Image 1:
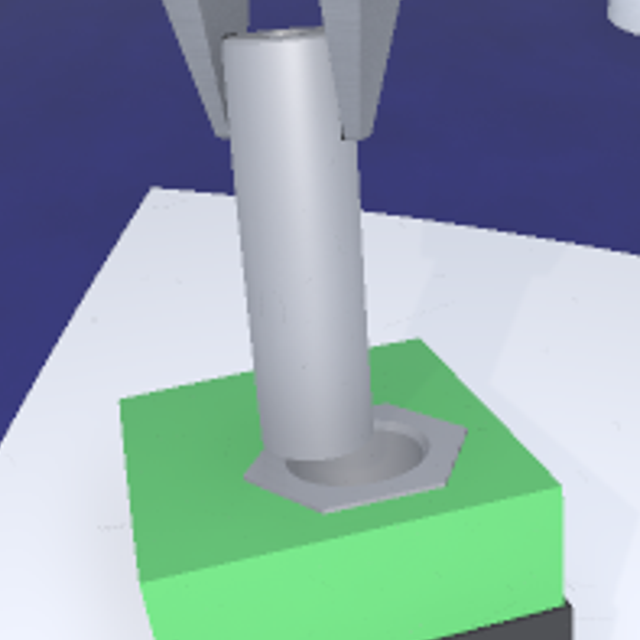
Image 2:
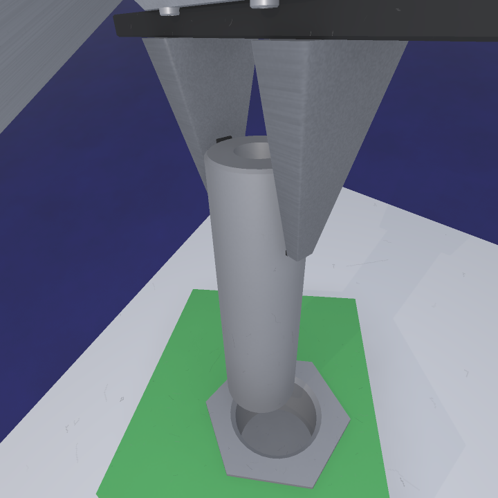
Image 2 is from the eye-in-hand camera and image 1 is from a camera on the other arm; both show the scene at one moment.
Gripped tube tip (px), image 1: (317, 433)
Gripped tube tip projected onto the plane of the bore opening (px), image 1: (318, 438)
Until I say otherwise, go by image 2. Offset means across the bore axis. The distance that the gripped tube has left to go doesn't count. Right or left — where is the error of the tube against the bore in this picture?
Left
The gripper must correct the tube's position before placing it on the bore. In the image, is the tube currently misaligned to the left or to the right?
To the left
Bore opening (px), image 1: (357, 451)
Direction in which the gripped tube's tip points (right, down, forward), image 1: [0.04, 0.85, 0.53]
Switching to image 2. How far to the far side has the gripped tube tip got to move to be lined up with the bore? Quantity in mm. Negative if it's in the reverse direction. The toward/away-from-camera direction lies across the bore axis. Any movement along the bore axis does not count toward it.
-13.7
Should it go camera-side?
Yes.
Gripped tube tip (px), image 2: (260, 380)
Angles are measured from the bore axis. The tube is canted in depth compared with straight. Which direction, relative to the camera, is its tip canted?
Away from the camera
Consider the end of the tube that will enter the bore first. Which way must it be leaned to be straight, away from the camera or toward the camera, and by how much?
Toward the camera, 3°
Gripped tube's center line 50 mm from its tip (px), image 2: (260, 302)
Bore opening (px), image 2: (275, 410)
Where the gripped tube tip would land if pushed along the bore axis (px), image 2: (260, 382)
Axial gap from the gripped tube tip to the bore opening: 1.5 mm
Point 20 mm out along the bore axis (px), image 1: (348, 381)
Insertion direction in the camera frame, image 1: [0.09, 0.86, 0.51]
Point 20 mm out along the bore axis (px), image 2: (274, 380)
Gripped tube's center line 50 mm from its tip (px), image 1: (302, 259)
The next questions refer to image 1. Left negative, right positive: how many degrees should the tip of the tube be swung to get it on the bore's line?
3°
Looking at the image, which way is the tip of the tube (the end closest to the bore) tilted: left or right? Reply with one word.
left
